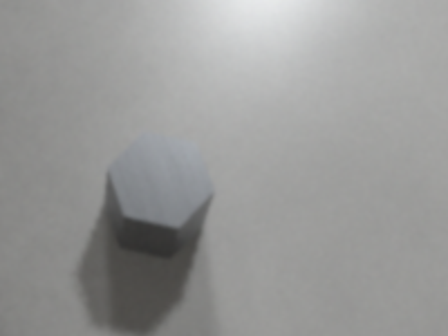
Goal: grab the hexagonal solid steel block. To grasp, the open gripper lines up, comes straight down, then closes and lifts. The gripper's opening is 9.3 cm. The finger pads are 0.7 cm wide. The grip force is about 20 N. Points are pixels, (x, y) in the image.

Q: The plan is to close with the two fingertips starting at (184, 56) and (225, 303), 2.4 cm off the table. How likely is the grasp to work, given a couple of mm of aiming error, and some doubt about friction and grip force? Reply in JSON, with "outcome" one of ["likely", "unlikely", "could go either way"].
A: {"outcome": "could go either way"}
